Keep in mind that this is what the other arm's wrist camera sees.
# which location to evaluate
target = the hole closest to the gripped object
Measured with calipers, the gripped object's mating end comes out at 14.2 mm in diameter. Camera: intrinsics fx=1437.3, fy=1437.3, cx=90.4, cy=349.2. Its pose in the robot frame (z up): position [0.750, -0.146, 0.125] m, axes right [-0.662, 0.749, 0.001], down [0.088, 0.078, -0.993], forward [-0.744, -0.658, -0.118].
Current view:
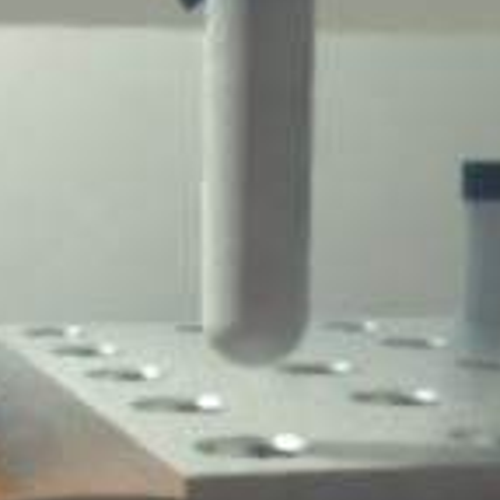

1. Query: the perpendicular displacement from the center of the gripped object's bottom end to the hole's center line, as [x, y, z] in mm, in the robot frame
[-0.1, 0.2, 0.0]
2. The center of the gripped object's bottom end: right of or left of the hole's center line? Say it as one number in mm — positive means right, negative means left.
-0.2
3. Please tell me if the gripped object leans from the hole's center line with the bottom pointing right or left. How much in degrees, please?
0 degrees
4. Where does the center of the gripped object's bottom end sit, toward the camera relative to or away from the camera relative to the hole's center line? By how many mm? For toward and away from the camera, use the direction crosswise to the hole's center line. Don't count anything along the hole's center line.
Can't tell exactly from this view: probably between 9.0 mm toward and 3.0 mm away. A closer look or another angle would help.
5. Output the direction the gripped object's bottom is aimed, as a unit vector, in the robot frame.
[0.00, 0.00, -1.00]
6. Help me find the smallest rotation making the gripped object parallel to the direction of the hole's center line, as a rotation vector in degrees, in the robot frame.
[0, 0, 0]
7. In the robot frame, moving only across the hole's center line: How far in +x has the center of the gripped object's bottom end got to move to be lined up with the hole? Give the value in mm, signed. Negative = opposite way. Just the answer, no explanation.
-0.1
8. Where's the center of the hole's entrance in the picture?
[254, 446]
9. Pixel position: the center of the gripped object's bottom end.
[254, 368]
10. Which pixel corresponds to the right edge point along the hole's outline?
[309, 448]
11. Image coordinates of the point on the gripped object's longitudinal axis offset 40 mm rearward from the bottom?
[259, 65]
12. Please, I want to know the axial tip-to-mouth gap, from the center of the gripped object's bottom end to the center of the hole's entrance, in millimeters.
10.7 mm
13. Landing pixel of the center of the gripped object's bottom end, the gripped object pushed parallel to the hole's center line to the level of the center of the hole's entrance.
[253, 446]
